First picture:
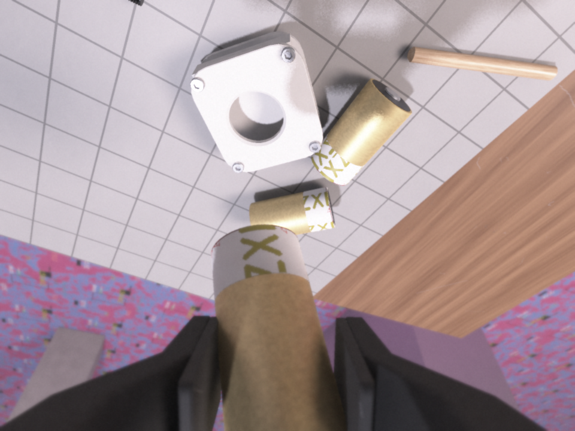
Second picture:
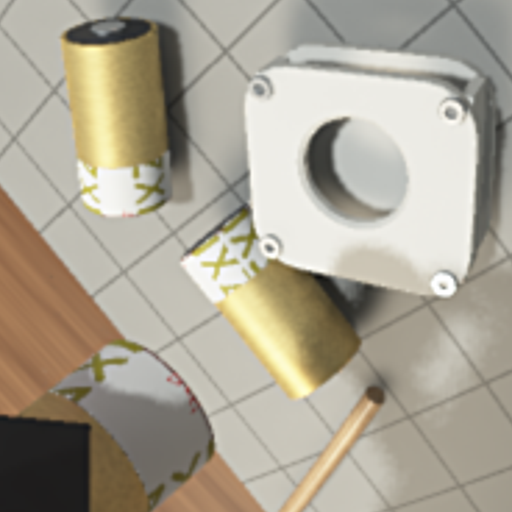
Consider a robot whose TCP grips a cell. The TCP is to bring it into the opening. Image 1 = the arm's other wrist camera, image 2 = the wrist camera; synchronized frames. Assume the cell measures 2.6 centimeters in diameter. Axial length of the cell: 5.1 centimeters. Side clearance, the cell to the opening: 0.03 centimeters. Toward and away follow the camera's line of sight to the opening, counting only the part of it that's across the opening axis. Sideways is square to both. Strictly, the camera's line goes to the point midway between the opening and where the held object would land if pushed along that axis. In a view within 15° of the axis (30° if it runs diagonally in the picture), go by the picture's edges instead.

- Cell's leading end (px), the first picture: [255, 249]
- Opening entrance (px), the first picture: [256, 120]
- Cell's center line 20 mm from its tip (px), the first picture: [266, 314]
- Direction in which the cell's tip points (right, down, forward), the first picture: [-0.20, -0.78, 0.59]
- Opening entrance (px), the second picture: [353, 173]
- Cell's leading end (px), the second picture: [159, 402]
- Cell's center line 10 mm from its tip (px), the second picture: [116, 438]
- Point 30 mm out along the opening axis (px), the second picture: [300, 233]
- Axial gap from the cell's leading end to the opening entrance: 82.9 mm
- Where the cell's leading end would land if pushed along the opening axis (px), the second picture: [348, 192]
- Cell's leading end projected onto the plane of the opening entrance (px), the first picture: [266, 119]
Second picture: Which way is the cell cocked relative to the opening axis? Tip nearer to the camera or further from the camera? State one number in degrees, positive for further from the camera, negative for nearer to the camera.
-14
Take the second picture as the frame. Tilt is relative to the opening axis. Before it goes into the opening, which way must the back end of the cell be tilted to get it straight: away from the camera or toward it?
The back end must be tilted 14° toward the camera.
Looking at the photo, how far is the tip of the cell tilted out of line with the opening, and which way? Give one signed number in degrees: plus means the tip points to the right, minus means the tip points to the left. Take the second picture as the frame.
6°
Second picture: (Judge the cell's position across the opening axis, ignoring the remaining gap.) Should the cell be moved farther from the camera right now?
No
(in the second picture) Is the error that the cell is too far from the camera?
Yes
